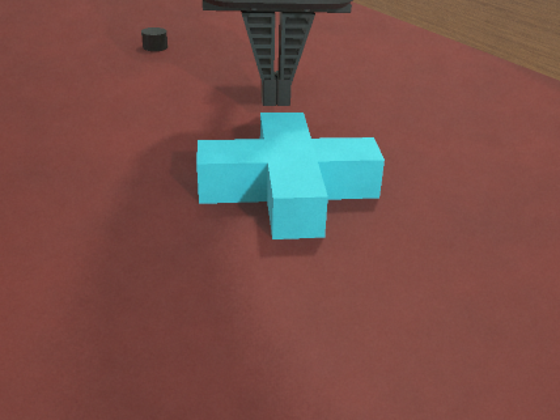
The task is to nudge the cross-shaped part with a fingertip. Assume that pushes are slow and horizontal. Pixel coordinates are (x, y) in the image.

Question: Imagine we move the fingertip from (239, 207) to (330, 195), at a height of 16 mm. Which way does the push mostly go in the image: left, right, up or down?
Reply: right

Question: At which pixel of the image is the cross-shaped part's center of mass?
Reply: (289, 169)

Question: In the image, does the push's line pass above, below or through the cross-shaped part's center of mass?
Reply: Below it

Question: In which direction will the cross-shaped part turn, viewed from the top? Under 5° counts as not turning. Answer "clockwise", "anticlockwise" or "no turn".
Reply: anticlockwise
